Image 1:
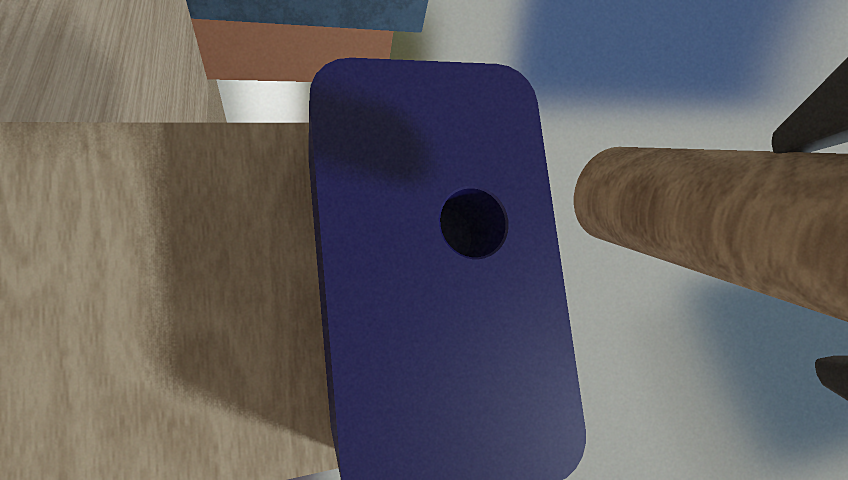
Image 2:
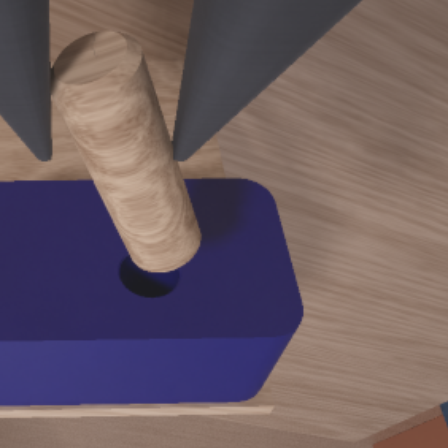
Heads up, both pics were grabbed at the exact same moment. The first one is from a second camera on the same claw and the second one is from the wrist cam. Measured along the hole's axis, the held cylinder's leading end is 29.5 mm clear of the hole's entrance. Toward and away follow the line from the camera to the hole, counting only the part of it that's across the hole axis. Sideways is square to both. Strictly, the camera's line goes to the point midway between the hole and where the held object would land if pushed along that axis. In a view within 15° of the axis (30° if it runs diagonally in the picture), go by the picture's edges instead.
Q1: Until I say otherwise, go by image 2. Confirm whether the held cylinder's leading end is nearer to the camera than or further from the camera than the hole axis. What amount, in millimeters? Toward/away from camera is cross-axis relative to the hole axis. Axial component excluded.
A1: 14.1 mm nearer
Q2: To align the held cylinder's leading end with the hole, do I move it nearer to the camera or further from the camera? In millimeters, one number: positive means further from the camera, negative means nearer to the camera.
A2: 14.1
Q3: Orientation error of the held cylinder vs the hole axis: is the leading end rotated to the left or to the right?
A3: Right
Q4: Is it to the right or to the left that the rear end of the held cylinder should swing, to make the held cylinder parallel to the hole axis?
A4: Right
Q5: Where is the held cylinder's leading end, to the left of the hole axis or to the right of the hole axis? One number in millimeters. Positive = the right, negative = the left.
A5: 2.9
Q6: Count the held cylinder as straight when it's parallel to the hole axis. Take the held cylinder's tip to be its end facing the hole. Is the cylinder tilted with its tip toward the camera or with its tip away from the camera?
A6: It's tilted 5° with its tip away from the camera.
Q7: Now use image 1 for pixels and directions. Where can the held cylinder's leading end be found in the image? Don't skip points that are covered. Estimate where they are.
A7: (606, 192)
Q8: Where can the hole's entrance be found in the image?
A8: (474, 222)
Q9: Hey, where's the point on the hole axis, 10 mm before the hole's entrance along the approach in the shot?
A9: (491, 214)
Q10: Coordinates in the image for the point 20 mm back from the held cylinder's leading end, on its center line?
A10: (702, 210)
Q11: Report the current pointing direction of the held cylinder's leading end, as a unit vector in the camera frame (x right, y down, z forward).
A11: [-0.29, -0.23, 0.93]
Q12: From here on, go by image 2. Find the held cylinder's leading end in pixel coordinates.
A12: (166, 247)
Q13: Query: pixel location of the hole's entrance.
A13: (149, 271)
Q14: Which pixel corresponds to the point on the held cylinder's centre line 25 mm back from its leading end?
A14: (137, 176)
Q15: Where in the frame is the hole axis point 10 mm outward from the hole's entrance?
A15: (153, 250)
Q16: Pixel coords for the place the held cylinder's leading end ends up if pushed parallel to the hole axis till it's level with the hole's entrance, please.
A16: (151, 313)
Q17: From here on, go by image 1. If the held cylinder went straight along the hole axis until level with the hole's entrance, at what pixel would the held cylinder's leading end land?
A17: (527, 221)
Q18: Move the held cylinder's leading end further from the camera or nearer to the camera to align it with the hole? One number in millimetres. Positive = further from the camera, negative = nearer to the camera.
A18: -13.6
